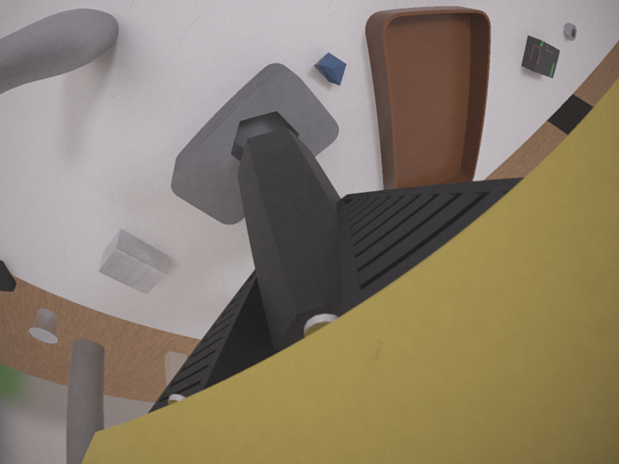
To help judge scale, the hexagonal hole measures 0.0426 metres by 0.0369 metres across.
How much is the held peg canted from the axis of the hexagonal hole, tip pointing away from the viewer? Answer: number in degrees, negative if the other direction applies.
0
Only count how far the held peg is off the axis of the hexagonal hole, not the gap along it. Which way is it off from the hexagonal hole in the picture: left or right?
Right
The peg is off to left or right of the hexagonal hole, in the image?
Right
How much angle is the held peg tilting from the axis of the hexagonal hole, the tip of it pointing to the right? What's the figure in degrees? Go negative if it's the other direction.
0
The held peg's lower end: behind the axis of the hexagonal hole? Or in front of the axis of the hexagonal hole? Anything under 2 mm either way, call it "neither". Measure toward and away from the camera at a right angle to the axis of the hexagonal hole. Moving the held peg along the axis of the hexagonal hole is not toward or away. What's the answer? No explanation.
neither
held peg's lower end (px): (274, 162)
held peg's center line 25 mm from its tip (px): (285, 189)
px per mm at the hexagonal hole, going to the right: 1.7
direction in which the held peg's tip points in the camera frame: [-0.29, -0.68, 0.67]
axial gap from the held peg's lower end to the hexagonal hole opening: 24 mm
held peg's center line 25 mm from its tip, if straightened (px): (285, 189)
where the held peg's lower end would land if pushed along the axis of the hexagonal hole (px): (266, 142)
